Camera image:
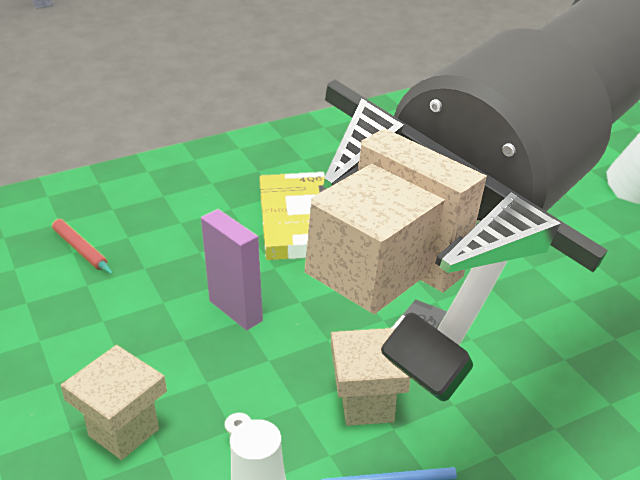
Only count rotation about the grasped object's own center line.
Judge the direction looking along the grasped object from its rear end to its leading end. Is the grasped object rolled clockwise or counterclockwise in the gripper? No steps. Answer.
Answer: Clockwise

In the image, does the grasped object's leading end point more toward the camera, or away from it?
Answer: Toward

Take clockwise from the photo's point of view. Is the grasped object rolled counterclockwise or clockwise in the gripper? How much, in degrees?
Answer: 9° counterclockwise

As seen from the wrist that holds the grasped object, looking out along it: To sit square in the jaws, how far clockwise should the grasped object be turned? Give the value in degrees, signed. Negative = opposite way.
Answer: -9

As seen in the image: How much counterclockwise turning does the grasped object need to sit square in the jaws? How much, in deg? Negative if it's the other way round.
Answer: -9
